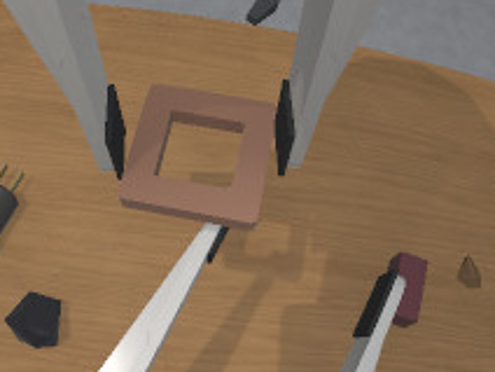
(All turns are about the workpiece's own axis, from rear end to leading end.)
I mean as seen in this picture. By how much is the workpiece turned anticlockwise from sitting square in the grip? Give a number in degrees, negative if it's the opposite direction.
-13

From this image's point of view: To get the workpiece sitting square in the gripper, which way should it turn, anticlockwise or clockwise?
anticlockwise
